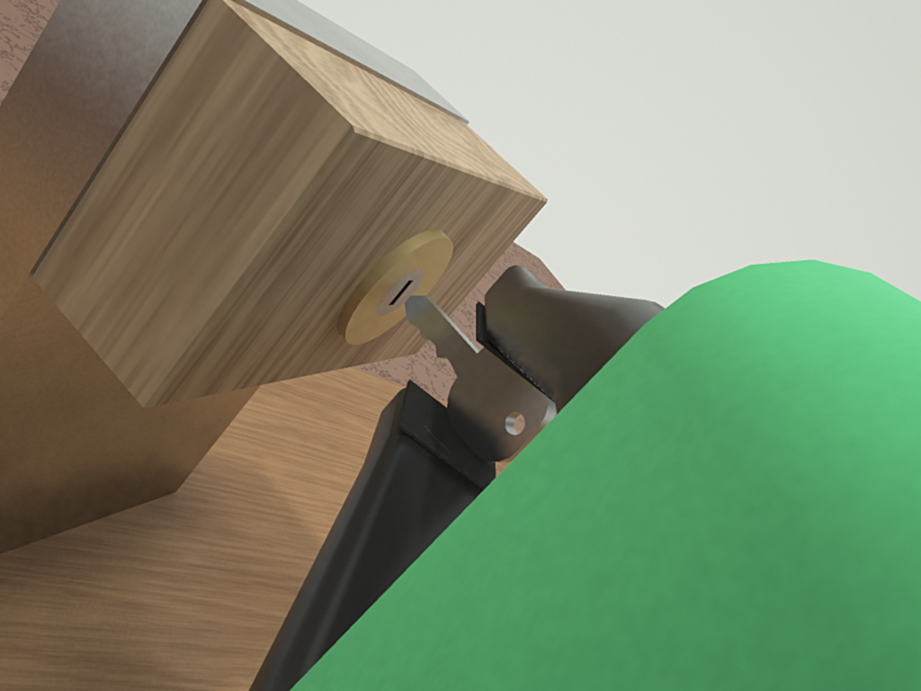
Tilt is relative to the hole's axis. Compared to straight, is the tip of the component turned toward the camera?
No
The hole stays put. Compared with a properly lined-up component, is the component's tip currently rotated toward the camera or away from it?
The tip is rotated 19.7° away from the camera.
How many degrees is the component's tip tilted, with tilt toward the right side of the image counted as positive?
2.7°
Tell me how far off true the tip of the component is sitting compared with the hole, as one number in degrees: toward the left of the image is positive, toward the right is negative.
-2.7°
